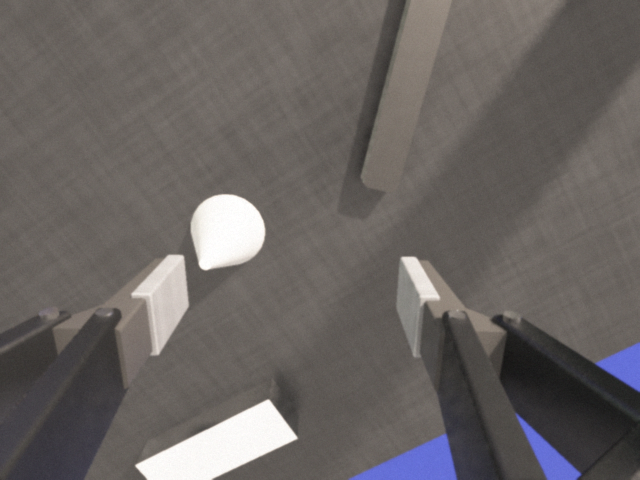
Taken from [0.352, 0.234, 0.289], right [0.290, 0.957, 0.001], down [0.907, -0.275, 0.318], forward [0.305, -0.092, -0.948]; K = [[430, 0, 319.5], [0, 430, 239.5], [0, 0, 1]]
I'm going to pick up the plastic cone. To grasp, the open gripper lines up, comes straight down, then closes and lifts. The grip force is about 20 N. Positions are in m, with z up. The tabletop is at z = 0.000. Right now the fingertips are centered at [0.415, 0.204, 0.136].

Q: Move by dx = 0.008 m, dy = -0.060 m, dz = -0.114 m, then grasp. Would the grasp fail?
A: No

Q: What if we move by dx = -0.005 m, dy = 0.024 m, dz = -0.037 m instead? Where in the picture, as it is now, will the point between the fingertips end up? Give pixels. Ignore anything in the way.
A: [343, 225]

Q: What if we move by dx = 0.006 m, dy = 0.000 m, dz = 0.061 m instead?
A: [285, 400]

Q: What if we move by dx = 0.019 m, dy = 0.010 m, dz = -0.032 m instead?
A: [329, 284]

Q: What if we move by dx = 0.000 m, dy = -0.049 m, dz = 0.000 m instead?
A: [176, 315]
